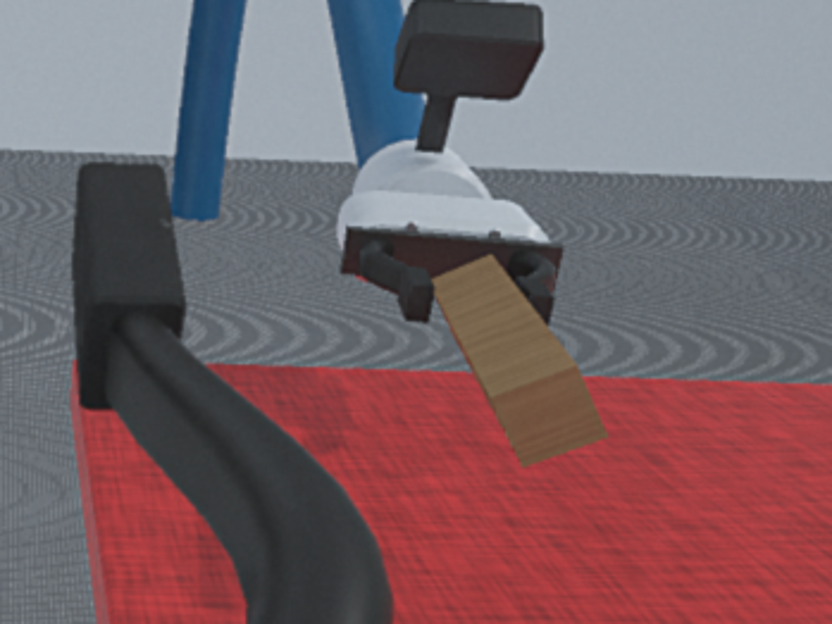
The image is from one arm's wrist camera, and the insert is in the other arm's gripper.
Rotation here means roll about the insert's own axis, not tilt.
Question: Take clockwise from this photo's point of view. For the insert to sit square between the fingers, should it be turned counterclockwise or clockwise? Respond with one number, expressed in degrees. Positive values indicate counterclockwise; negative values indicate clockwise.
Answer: -31.3

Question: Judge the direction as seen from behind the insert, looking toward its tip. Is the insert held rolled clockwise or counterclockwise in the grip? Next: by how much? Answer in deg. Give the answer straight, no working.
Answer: 31.3 degrees clockwise

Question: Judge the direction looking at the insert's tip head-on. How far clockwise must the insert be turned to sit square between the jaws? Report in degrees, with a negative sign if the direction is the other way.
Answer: 31.3

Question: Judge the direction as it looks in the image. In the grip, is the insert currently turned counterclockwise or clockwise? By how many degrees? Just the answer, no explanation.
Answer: 31.3 degrees counterclockwise
